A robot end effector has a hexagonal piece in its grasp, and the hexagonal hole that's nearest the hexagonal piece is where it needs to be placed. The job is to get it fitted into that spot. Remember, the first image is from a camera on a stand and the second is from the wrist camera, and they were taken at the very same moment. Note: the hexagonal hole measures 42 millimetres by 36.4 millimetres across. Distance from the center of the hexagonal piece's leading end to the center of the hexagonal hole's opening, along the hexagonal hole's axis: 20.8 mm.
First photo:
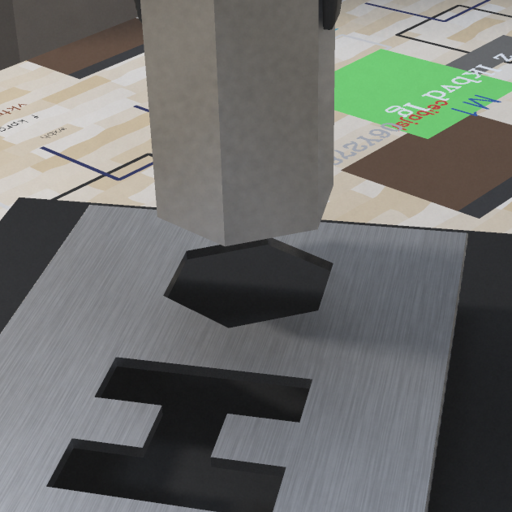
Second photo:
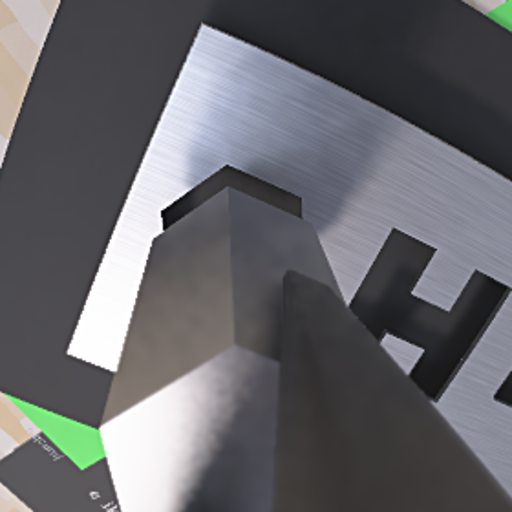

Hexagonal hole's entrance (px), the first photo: [249, 279]
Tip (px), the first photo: [246, 201]
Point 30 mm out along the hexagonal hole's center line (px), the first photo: [245, 164]
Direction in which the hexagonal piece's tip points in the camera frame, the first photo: [0.08, 0.84, 0.53]
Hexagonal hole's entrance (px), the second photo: [234, 242]
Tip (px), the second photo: [236, 273]
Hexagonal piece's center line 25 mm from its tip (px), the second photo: [239, 323]
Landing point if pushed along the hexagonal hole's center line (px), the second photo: [234, 242]
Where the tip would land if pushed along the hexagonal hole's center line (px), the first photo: [248, 279]
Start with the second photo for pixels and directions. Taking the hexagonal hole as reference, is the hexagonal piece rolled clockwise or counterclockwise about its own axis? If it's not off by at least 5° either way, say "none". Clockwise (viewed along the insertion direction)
none
